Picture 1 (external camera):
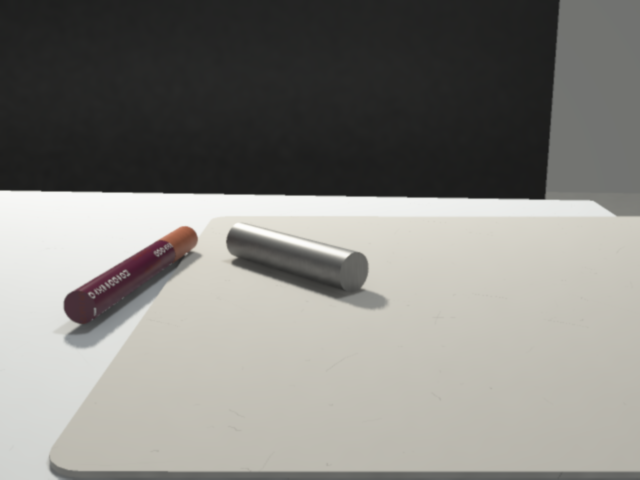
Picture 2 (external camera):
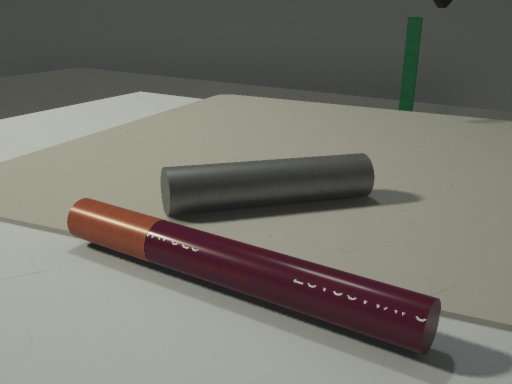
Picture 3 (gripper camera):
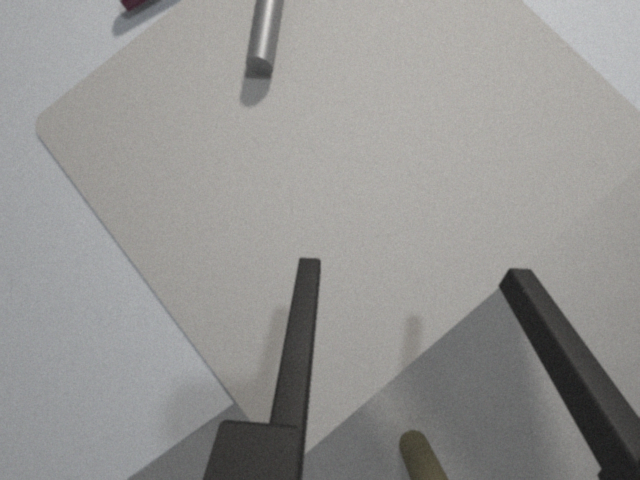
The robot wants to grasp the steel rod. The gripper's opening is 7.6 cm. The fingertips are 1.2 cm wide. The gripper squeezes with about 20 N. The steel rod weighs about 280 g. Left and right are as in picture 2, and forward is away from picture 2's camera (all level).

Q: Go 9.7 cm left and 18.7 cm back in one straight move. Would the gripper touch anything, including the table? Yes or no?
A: No
